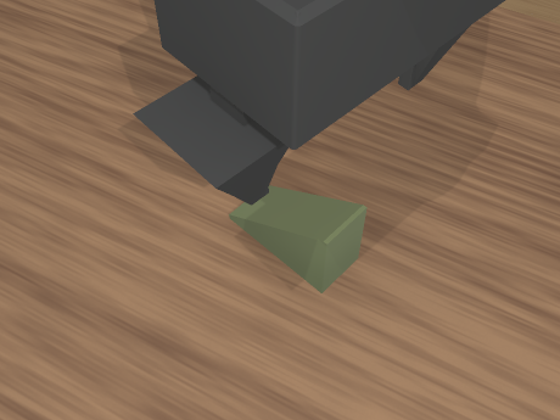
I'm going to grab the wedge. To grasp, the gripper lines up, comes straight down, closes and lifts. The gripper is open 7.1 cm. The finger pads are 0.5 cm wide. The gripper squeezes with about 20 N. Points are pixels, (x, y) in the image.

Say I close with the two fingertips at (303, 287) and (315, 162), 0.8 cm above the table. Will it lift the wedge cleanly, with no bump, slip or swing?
Yes
